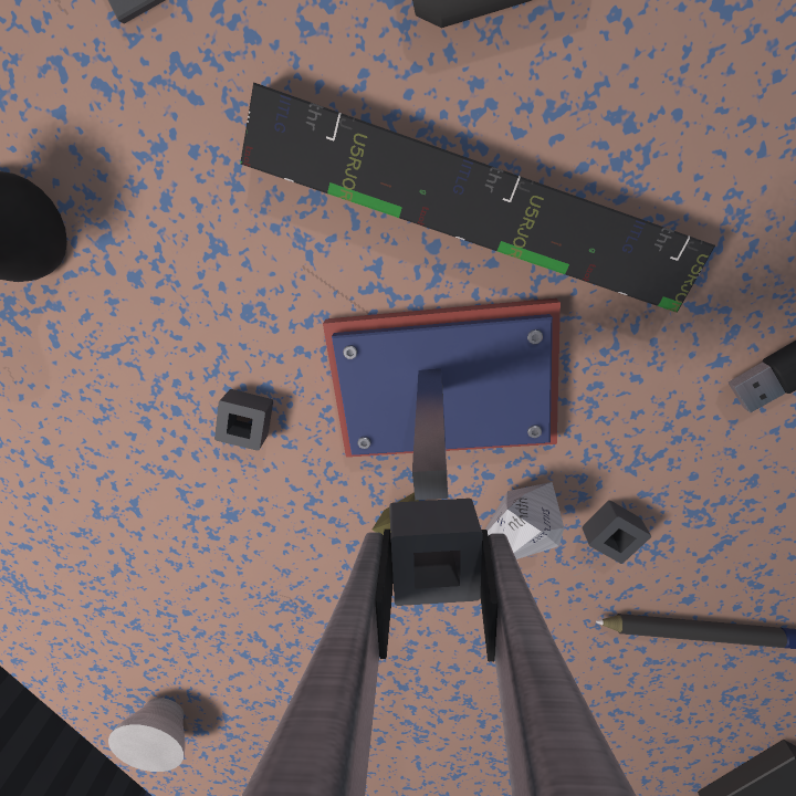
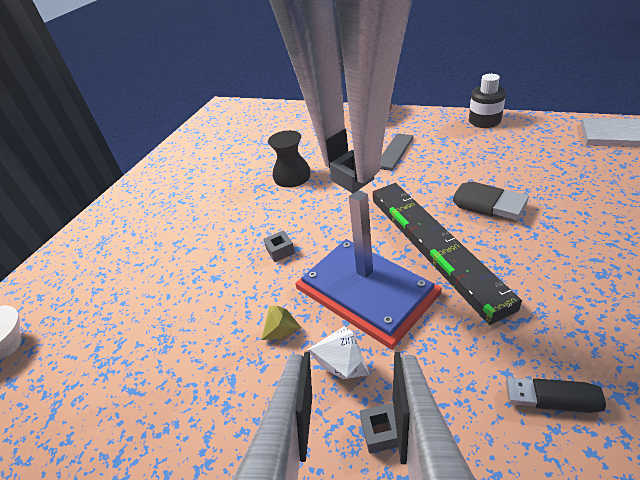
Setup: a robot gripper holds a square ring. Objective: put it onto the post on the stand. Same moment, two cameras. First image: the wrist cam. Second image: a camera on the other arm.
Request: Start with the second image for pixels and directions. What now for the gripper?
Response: Swing the square ring's back end 5 degrees left and 4 degrees away from the camera, pivoting on its leading end. Turn it 4 degrees counterclockwise, as seen from its back end. Shift the square ring 2 mm right and 2 mm away from the camera. Then slide it straight on.
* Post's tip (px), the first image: (430, 485)
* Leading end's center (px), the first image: (431, 533)
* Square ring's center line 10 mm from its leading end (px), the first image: (437, 568)
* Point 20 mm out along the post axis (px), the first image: (430, 547)
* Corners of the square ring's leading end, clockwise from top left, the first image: (389, 501), (472, 497), (470, 562), (392, 567)
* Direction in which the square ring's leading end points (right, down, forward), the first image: [-0.04, -0.40, 0.91]
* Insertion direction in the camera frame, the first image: [0.06, -0.42, 0.91]
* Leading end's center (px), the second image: (352, 179)
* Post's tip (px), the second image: (358, 195)
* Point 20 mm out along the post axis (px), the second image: (355, 163)
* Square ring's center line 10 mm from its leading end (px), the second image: (352, 163)
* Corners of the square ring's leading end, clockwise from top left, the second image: (329, 180), (351, 166), (375, 179), (353, 194)
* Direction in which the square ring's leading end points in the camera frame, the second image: [0.05, 0.69, 0.72]
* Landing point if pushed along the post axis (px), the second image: (354, 198)
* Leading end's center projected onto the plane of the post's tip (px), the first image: (431, 497)
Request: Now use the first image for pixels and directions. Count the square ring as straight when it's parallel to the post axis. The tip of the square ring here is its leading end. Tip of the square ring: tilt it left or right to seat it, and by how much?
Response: Right by 6°
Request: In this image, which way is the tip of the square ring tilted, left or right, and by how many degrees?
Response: Left, 6 degrees
